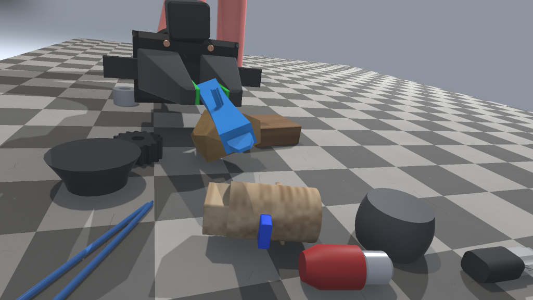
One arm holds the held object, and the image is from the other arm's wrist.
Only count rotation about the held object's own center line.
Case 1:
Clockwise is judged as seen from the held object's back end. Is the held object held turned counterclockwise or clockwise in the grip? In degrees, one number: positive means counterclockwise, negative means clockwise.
-24
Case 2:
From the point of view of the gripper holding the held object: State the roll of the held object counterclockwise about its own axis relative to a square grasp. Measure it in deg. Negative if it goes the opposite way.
-24
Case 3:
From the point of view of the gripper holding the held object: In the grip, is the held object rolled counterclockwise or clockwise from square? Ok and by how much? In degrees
24 degrees clockwise
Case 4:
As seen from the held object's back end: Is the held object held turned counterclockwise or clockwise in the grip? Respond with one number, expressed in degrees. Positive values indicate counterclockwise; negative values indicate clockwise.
-24
